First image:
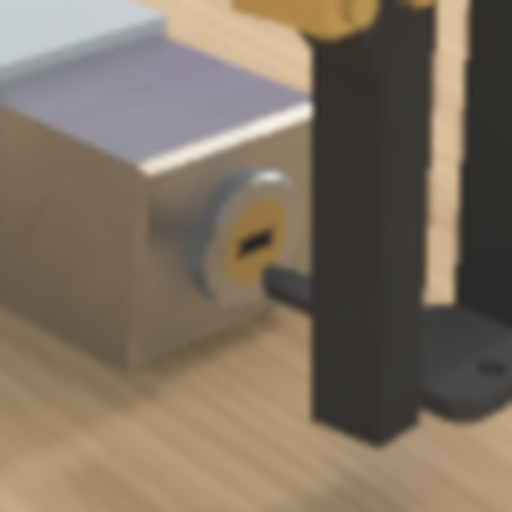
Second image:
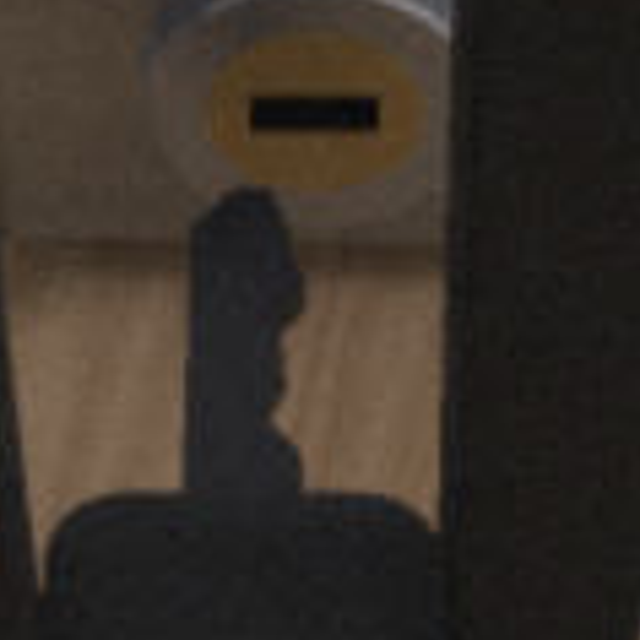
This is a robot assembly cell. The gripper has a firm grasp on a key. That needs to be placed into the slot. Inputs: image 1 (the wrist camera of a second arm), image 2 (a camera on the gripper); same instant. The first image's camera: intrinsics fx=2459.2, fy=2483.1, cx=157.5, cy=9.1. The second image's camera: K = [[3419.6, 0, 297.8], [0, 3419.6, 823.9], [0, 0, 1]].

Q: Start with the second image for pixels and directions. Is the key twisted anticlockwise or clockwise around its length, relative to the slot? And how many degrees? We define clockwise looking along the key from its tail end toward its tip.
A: anticlockwise, 1°

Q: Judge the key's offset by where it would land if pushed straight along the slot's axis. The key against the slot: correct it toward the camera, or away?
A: toward the camera

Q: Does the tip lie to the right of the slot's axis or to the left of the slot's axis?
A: left

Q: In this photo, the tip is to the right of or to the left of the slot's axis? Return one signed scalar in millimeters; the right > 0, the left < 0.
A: -3
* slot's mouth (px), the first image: (255, 242)
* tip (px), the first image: (265, 273)
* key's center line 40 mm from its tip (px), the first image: (497, 383)
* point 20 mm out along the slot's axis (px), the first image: (365, 293)
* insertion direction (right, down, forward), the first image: [-0.71, -0.28, 0.65]
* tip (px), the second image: (252, 200)
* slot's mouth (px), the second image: (314, 113)
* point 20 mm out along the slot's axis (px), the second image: (311, 382)
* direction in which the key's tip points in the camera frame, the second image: [0.01, -0.84, 0.54]
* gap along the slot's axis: 5 mm
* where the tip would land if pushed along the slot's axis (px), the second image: (254, 133)
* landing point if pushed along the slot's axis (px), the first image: (238, 260)
